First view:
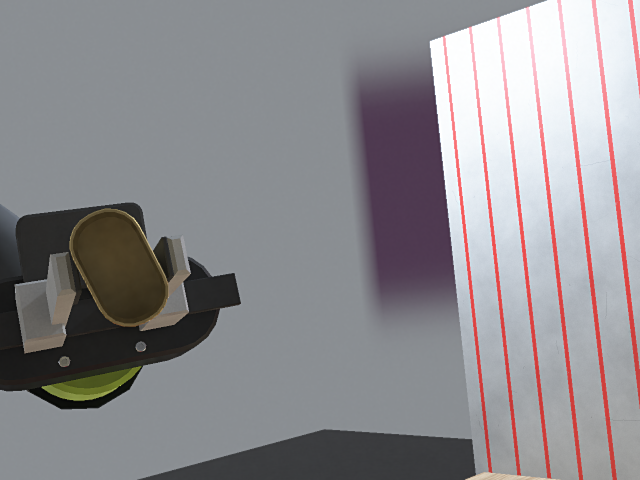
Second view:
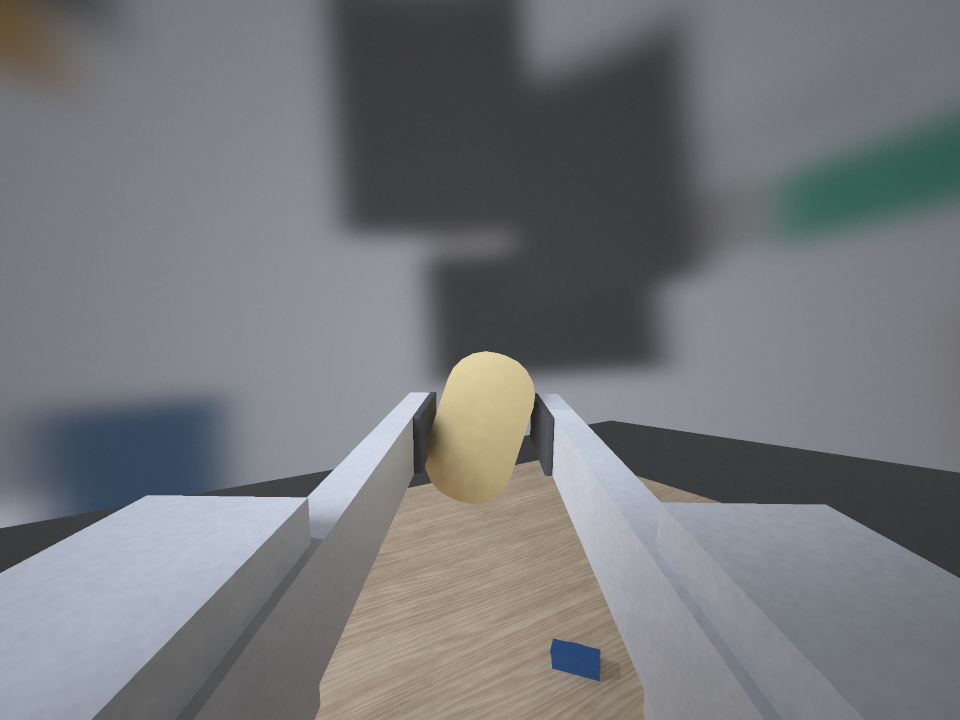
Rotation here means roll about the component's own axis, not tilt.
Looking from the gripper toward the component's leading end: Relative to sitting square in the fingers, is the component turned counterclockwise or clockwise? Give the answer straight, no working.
Clockwise
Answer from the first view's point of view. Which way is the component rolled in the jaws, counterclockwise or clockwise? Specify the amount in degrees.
Counterclockwise, 18°
